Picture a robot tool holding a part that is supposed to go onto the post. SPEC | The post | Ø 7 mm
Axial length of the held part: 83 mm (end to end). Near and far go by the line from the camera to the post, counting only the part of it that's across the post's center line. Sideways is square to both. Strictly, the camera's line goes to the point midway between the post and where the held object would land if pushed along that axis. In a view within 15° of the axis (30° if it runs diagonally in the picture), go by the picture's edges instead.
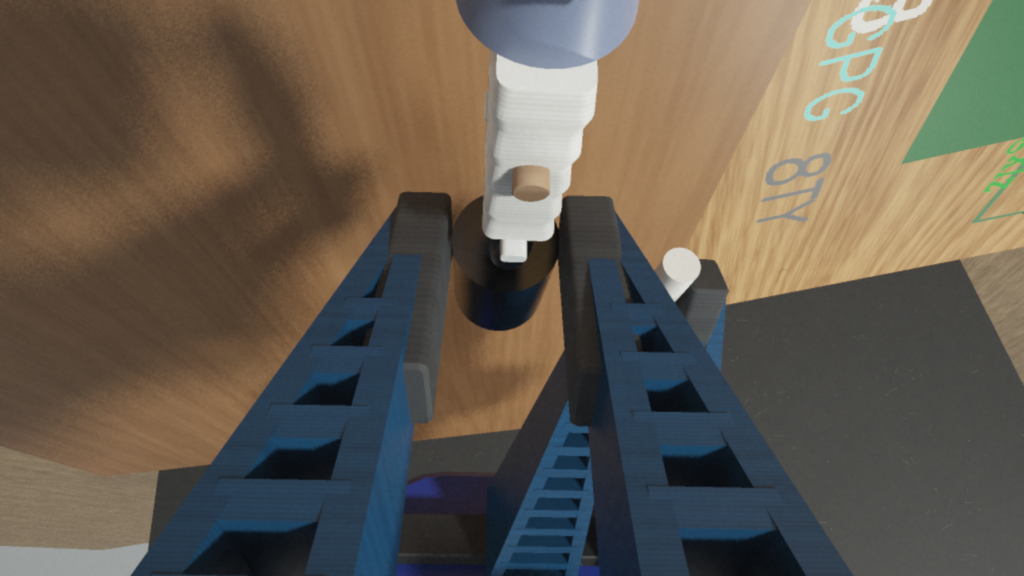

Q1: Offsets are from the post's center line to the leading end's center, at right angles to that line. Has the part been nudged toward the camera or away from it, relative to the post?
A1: Toward it
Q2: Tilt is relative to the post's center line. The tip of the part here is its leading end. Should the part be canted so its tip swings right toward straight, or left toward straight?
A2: Right
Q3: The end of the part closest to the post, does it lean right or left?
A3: It leans left.
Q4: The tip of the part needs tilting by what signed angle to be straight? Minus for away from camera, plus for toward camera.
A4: +4°
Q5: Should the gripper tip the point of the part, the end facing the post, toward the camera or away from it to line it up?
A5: Toward the camera
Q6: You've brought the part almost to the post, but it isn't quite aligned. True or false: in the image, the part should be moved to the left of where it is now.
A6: False
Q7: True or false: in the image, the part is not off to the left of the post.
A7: False
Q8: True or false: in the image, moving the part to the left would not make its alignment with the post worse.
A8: False
